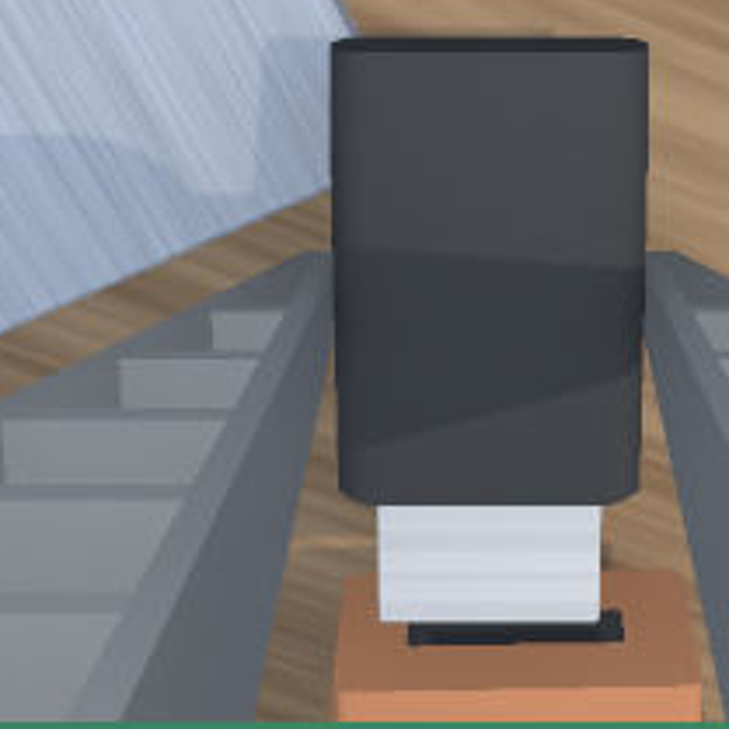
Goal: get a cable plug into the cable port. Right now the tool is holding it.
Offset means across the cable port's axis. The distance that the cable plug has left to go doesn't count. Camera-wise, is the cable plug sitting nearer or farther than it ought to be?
nearer

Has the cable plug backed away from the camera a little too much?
No

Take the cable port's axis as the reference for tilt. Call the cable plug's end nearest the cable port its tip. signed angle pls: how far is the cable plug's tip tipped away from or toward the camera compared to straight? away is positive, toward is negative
-8°

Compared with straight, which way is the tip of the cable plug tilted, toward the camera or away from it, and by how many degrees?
Toward the camera, 8°

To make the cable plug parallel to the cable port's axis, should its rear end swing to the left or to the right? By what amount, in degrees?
1° left

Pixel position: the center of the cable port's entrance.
(515, 627)

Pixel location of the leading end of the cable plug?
(489, 610)

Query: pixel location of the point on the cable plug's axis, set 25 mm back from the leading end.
(489, 346)

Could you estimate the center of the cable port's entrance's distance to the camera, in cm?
16.0 cm

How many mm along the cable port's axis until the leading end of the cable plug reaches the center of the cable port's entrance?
3.7 mm

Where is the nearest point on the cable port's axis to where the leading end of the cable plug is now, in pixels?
(515, 593)

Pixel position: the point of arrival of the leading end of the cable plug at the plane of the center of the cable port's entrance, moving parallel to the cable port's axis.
(489, 645)
